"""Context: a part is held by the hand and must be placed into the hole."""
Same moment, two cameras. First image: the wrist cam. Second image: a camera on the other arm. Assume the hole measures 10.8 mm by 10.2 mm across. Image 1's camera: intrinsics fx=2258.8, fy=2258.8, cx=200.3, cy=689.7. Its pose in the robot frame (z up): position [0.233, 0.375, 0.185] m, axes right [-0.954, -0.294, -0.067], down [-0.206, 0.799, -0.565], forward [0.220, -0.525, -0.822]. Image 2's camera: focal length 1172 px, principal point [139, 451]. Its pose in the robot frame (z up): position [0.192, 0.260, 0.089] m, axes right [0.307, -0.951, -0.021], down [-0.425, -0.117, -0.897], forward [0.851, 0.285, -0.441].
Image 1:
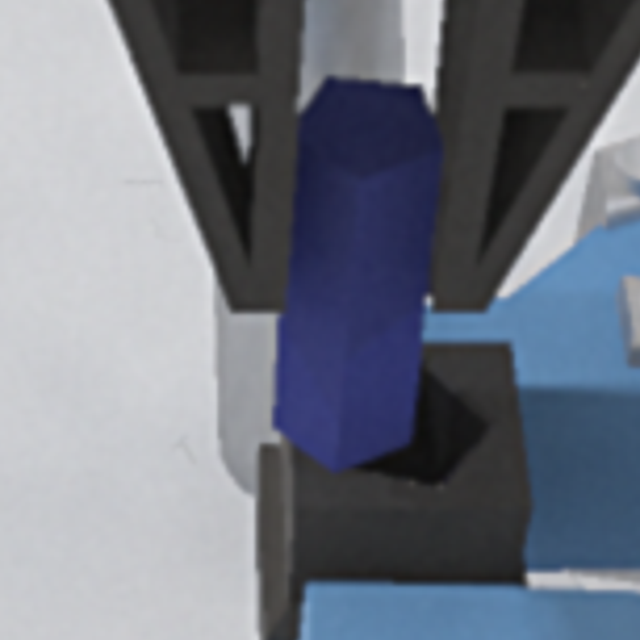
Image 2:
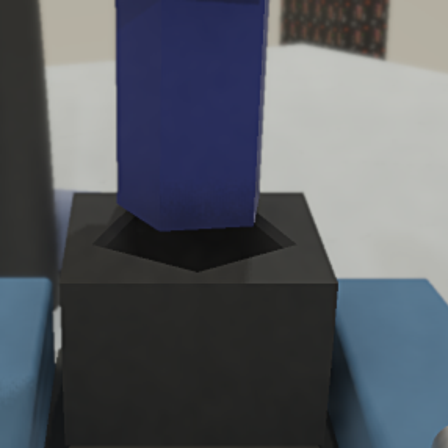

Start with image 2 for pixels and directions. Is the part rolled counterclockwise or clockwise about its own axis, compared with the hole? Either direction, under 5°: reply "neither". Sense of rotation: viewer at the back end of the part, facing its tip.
Clockwise
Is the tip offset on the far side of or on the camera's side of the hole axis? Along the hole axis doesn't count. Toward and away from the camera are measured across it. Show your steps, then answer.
Image 2: tip at [193, 207], hole at [193, 233]
Image 1: tip at [343, 418], hole at [406, 422]
Let g be the gap along the axis, d the offset away from image 2's camera, and s the offset to the right in image 2
s ≈ 0.0 mm
In image 2 it looks 1.6 mm out along the axis: 0.94 g + 0.34 d = 1.6
In image 1 it looks -4.2 mm across the axis (right is positive): -0.99 d - 0.1 s = -4.2
Solving: g = 0.2 mm, d = 4.2 mm
Final answer: Far side
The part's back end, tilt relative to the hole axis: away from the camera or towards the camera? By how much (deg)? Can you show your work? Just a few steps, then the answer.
If it were straight, the part would be seen about 71° from end-on
It's seen about 71° from end-on
Its back end leans 71 - 71 = 0°
Final answer: 0°
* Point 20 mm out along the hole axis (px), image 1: [433, 192]
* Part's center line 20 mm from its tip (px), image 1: [362, 188]
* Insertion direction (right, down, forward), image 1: [-0.01, 0.58, 0.81]
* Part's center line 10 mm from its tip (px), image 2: [197, 39]
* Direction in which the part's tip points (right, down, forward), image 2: [0.00, 0.86, 0.51]
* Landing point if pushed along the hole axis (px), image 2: [193, 209]
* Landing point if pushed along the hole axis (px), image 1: [342, 420]
